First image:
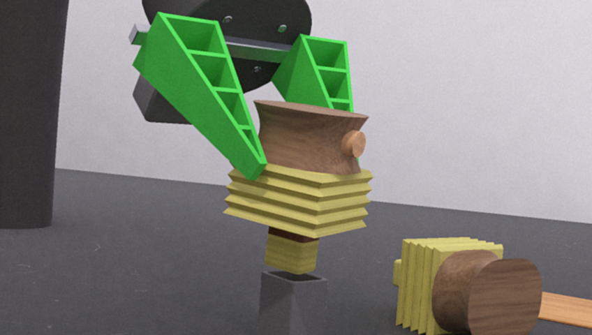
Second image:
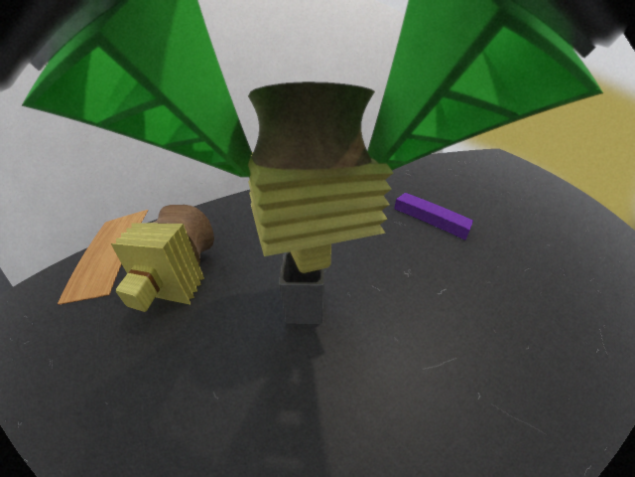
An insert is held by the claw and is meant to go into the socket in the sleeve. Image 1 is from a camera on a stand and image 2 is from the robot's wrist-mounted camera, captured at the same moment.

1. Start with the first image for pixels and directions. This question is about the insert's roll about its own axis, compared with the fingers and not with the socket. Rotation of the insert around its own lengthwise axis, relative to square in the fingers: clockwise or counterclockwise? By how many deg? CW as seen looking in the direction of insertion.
counterclockwise, 20 deg
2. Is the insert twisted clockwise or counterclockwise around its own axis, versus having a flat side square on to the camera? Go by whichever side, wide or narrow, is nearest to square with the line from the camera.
clockwise
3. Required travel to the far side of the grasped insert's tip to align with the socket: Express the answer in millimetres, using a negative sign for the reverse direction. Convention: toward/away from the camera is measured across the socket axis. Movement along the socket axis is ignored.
+2.5
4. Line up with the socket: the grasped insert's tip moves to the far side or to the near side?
far side
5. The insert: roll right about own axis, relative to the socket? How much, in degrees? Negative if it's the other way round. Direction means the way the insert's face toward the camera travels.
+20
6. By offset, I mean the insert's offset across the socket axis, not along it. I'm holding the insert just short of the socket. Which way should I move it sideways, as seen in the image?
Right.
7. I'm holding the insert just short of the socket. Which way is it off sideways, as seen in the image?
Left.
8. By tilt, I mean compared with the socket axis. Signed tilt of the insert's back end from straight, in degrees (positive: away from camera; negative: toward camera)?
-4°
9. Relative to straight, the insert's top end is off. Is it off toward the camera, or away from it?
toward
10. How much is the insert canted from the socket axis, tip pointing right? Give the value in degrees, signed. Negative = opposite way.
-4
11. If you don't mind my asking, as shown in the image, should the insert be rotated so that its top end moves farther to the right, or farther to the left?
Its top end should move 4° farther to the left.
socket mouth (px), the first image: (294, 275)
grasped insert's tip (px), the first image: (289, 267)
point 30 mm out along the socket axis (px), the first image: (298, 214)
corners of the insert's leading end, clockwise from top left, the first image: (263, 264), (281, 259), (315, 270), (298, 274)
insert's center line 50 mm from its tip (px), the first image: (303, 165)
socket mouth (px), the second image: (302, 265)
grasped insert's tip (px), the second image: (309, 258)
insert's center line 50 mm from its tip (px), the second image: (307, 157)
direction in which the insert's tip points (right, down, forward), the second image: [0.00, 0.87, 0.50]
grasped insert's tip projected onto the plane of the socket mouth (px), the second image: (309, 265)
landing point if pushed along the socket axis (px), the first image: (288, 275)
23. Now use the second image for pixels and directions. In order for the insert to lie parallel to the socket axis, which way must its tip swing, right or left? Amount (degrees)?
0 deg
